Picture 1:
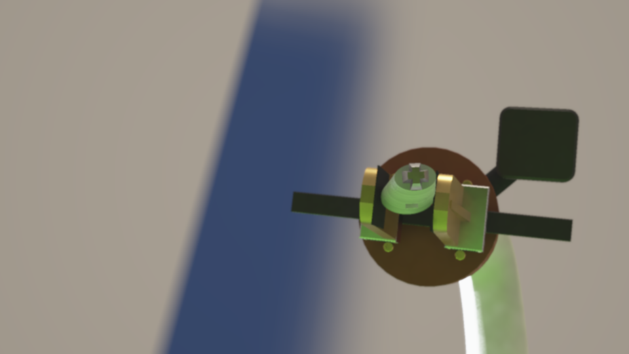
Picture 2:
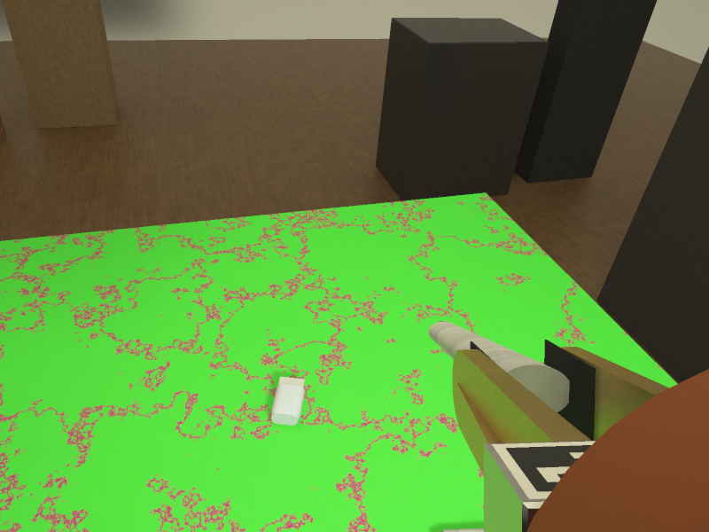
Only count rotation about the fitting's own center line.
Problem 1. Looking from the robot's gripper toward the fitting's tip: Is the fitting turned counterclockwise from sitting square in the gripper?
no
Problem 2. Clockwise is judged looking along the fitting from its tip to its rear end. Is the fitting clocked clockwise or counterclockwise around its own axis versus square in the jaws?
counterclockwise
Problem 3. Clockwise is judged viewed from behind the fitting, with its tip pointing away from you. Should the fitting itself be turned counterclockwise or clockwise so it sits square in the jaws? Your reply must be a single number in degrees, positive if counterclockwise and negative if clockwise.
9
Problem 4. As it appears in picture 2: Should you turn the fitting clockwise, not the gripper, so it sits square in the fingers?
no
